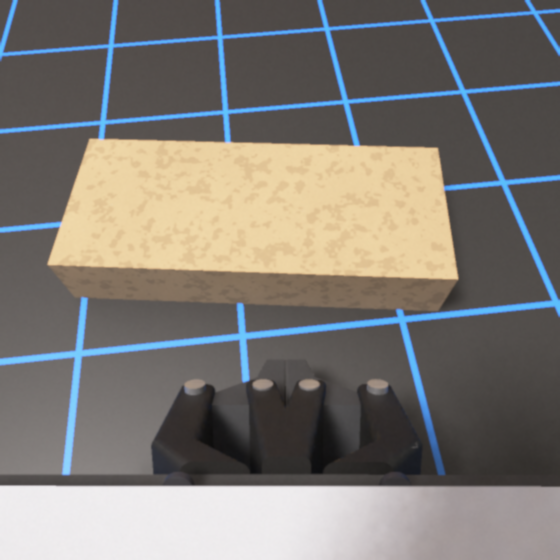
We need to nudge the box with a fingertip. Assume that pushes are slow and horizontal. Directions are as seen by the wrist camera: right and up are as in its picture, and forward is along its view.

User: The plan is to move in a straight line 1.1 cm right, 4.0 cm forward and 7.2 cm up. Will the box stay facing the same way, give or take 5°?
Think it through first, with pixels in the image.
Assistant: The push goes from (286, 394) to (315, 165).
In the image, it goes mostly up.
The center of mass is at (257, 222).
The push's line passes right of the center of mass.
Pushing up, right of the center of mass, turns it counterclockwise.
Answer: No

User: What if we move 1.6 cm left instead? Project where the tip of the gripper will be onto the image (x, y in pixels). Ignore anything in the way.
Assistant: (228, 394)

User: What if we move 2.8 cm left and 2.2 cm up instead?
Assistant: (183, 312)

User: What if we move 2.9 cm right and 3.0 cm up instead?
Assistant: (394, 285)

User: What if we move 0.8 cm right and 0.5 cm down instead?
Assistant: (314, 410)

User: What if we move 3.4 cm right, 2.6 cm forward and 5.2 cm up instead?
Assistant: (389, 214)
